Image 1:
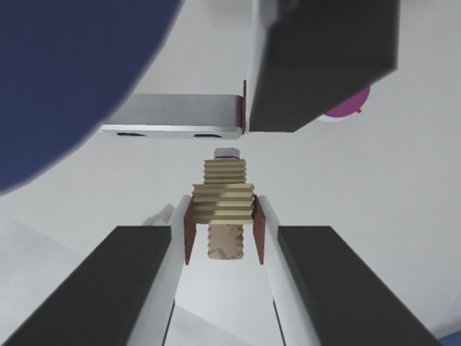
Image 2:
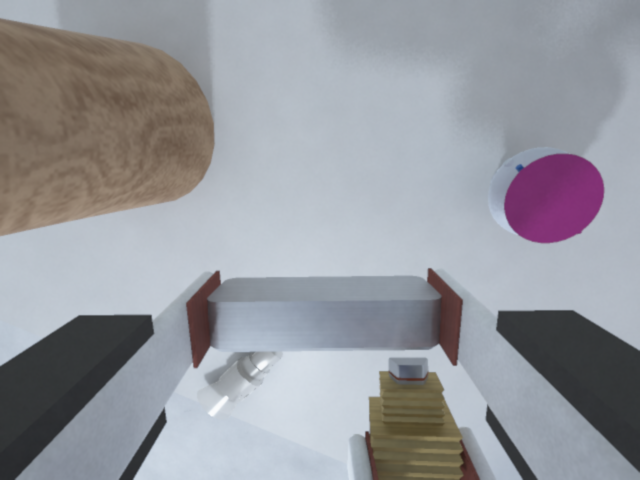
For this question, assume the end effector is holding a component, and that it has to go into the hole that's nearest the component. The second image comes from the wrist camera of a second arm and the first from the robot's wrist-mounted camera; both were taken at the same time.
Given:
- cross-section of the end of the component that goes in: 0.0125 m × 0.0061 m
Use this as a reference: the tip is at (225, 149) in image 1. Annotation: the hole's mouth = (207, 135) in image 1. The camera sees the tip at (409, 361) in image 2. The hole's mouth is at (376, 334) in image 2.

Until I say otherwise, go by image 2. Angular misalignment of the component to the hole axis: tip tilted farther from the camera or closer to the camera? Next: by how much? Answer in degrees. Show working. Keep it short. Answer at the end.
Tip at (409, 361)
30 mm back along its center line: (411, 453)
If it were straight, that would be at (406, 445)
The difference has a component of 7.3 px closer to the camera
At about 2.36 px/mm, that's 7.3 / 2.36 = 3.1 mm
Its back end leans asin(3.1 / 30) = 6° that way, so its tip points farther from the camera
So: 6° farther
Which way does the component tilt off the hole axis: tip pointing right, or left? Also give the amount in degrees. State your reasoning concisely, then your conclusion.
Tip at (409, 361)
30 mm back along its center line: (411, 453)
If it were straight, that would be at (406, 445)
The difference has a component of 4.8 px right
At about 3.23 px/mm, that's 4.8 / 3.23 = 1.5 mm
Its back end leans asin(1.5 / 30) = 3° that way, so its tip points left
So: 3° left
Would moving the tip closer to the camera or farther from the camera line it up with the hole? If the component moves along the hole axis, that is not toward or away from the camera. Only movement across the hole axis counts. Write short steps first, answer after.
Image 2: tip at (409, 361), hole at (376, 334)
Image 1: tip at (225, 149), hole at (207, 135)
Let g be the gap along the axis, d the offset away from image 2's camera, and s the offset to the right in image 2
s ≈ 10.4 mm
In image 2 it looks 7.6 mm out along the axis: 0.91 g - 0.42 d + 0.02 s = 7.6
In image 1 it looks 5.9 mm out along the axis: 0.98 g + 0.17 d - 0.06 s = 5.9
Solving: g = 7.1 mm, d = -2.3 mm
So: farther
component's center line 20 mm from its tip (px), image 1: (225, 191)
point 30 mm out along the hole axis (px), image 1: (205, 197)
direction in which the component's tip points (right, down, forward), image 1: [0.00, -0.99, 0.15]
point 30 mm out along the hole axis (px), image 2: (375, 417)
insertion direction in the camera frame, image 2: [-0.01, -0.99, -0.17]
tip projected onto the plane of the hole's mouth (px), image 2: (409, 340)
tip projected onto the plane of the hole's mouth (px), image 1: (226, 134)
